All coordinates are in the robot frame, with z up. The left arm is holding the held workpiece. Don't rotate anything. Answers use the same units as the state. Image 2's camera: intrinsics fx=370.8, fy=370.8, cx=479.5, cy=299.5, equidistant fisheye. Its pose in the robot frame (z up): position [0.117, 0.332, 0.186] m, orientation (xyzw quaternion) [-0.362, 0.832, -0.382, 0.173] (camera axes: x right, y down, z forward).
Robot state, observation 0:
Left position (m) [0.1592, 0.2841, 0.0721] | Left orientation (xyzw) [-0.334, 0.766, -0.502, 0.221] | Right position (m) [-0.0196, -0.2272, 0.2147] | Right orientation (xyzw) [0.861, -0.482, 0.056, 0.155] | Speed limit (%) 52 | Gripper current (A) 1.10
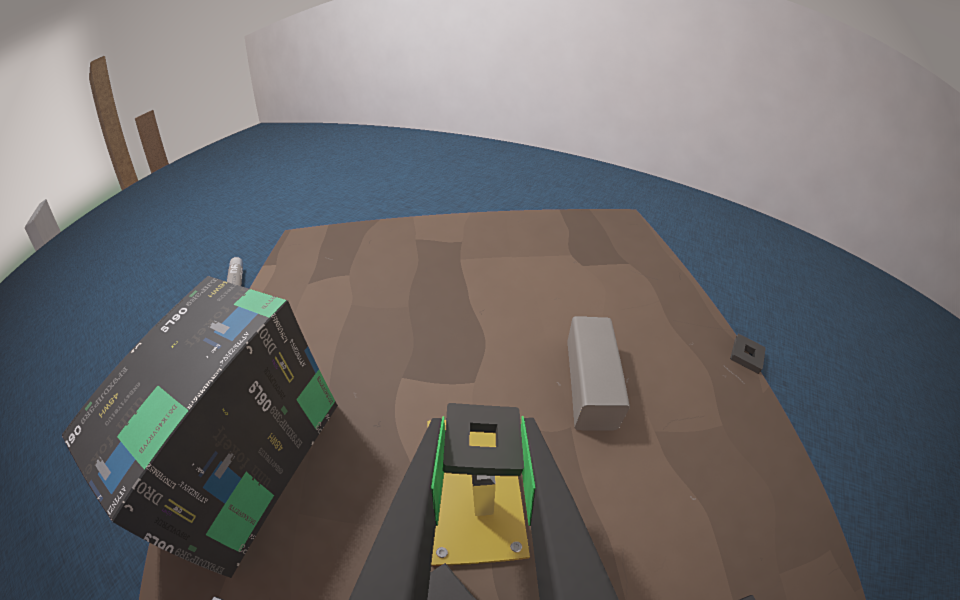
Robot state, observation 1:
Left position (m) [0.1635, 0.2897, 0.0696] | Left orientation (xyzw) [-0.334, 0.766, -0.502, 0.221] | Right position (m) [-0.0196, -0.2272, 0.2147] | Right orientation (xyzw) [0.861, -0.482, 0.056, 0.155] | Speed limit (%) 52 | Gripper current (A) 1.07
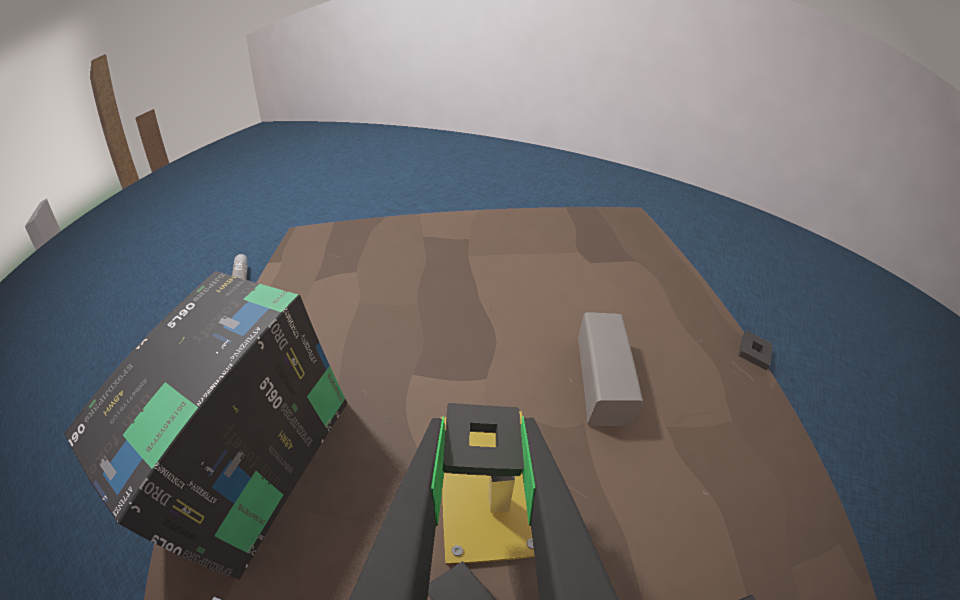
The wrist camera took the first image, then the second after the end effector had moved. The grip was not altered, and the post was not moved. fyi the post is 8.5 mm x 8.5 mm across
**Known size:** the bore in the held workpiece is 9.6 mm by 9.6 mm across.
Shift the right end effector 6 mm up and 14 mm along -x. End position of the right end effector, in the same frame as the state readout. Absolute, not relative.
[-0.0336, -0.2272, 0.2207]
